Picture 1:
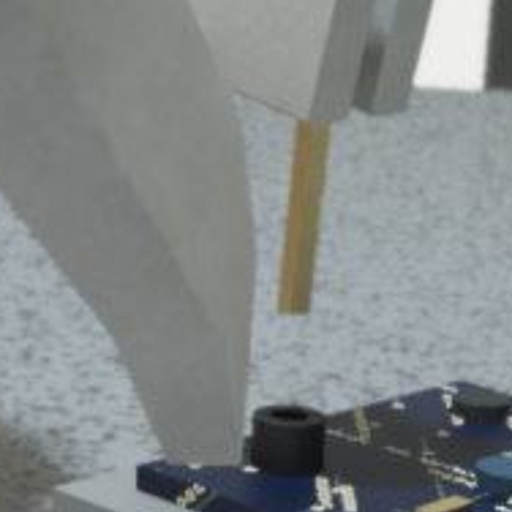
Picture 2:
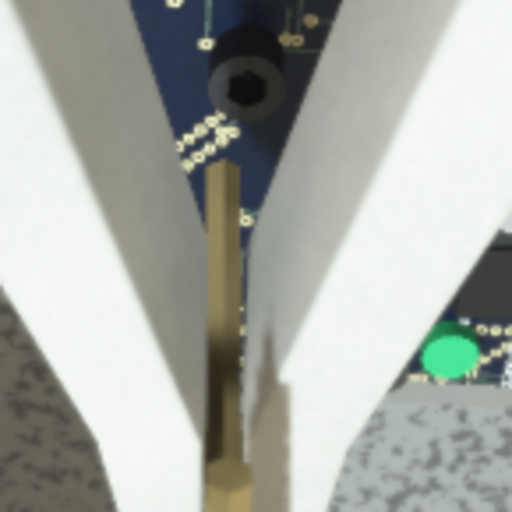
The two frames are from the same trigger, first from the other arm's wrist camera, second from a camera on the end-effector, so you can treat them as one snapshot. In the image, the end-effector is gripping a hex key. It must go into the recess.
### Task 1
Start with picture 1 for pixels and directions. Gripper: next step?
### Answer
Tilt the hex key's tail end 3° left, pivoting on its tip. Twist it 3° clockwise, as seen from its tail end. Move the hex key 2.5 mm to the far side. Then guide it straight in.
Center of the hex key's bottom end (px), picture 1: (293, 311)
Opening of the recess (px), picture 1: (289, 415)
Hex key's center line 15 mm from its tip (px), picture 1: (310, 152)
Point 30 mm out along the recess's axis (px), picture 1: (306, 101)
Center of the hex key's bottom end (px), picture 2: (223, 172)
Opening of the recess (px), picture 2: (246, 89)
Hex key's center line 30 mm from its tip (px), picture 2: (224, 419)
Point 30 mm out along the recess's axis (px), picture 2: (247, 299)
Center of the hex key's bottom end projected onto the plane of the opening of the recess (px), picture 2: (224, 101)
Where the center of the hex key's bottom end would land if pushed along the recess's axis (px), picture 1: (287, 422)
